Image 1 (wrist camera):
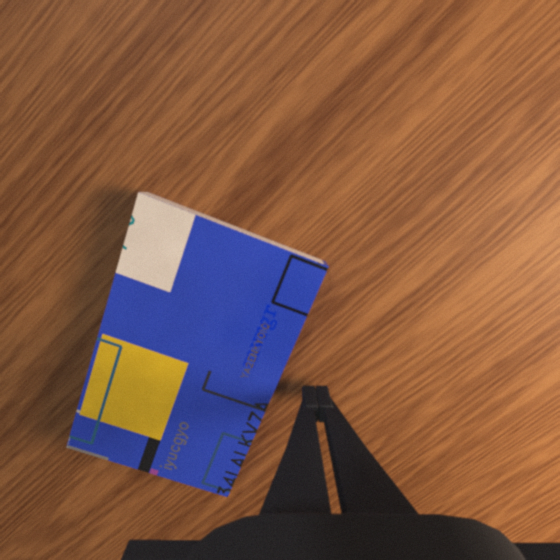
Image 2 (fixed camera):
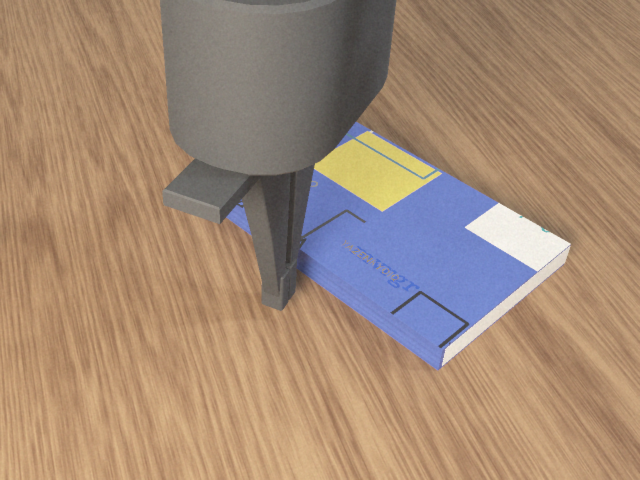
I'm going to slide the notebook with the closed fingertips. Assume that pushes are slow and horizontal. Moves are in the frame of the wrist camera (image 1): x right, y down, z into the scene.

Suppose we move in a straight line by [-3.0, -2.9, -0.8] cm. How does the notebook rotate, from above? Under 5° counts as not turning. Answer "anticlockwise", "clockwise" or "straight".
anticlockwise
